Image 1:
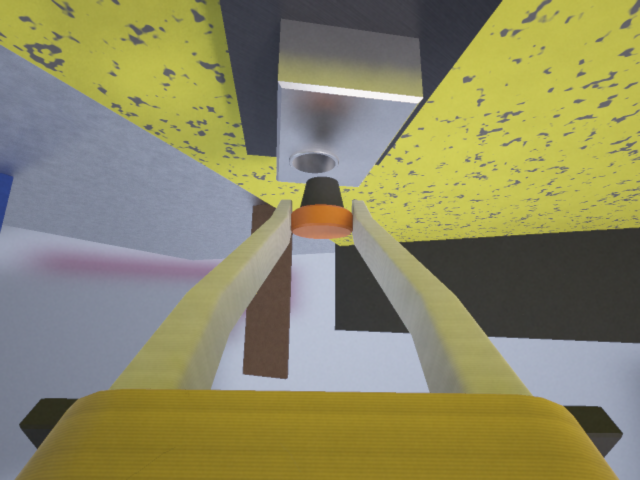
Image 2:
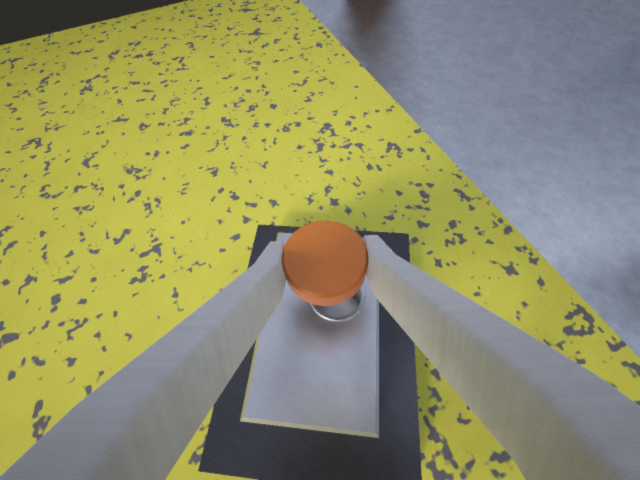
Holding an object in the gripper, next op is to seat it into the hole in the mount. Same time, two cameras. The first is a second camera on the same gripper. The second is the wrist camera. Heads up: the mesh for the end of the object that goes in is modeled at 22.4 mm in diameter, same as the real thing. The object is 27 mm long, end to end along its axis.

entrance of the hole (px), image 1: [313, 164]
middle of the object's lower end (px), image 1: [322, 183]
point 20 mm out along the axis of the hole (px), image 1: [313, 200]
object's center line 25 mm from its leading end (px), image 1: [321, 229]
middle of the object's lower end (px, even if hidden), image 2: [326, 283]
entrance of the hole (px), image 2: [336, 292]
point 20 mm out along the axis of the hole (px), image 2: [337, 274]
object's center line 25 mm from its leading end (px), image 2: [324, 257]
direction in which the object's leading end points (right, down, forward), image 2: [0.04, 0.51, 0.86]
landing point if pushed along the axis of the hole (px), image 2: [327, 292]
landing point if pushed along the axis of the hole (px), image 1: [322, 164]
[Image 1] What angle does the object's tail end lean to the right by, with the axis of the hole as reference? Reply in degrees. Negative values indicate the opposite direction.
0
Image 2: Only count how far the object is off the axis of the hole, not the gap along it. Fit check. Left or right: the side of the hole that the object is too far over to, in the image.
Left
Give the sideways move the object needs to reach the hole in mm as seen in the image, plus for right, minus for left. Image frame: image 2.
+4.5 mm
